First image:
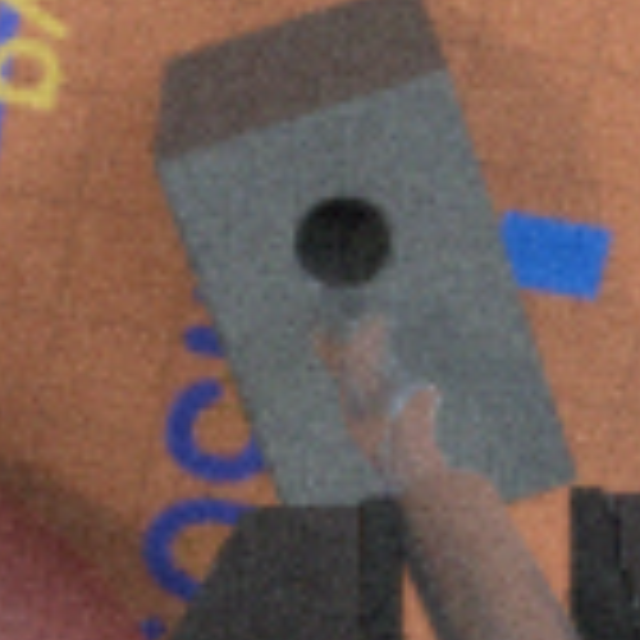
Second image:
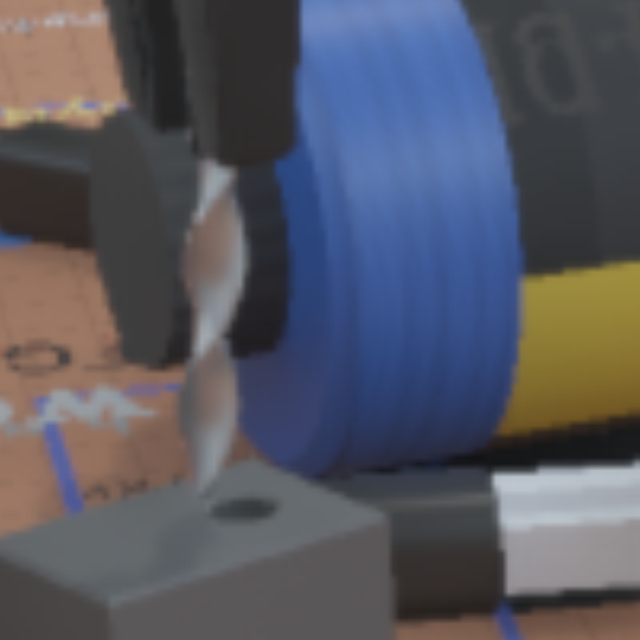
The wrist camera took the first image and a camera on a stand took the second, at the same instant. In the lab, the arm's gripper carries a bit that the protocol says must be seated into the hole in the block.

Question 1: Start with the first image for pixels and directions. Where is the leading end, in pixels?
[347, 313]

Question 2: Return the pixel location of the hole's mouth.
[343, 245]

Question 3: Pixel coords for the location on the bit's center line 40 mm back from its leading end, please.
[479, 585]

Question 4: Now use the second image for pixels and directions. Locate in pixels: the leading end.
[203, 485]

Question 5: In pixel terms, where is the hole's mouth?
[242, 507]

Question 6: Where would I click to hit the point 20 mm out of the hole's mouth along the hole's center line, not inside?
[231, 291]

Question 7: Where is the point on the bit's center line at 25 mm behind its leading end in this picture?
[215, 218]

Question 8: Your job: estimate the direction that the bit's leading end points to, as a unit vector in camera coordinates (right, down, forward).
[-0.08, 0.90, 0.42]

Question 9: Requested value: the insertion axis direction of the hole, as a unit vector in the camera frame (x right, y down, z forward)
[0.01, 0.93, 0.37]

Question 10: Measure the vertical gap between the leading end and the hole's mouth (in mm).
3 mm

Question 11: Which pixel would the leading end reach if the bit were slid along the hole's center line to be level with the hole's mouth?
[204, 514]

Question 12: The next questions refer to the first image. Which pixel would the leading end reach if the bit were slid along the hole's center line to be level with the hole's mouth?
[345, 297]

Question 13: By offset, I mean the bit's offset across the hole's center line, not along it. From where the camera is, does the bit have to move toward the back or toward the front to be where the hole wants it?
front

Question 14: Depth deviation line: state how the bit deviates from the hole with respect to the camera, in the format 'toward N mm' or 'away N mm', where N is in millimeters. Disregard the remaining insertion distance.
away 3 mm

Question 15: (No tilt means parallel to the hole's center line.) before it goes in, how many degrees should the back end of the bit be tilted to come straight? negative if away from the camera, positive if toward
-3°

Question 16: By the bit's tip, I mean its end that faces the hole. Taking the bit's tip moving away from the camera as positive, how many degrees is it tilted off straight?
3°

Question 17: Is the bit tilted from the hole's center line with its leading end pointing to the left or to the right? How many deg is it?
Left, 6 degrees

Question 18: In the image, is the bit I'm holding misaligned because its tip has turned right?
No
